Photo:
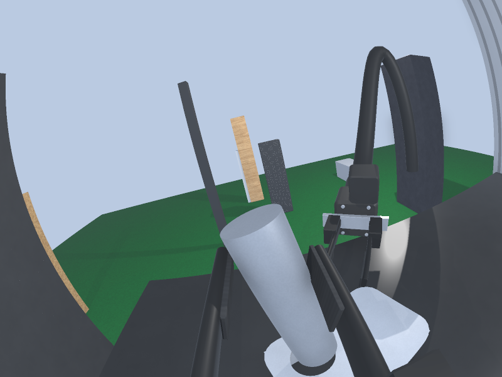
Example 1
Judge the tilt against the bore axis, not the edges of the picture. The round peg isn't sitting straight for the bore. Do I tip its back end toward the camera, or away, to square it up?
Toward
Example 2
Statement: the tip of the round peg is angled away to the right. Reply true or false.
true
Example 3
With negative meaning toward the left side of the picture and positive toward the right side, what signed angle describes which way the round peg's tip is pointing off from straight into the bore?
+12°
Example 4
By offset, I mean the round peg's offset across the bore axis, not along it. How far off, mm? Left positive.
-2 mm
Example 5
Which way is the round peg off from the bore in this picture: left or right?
right
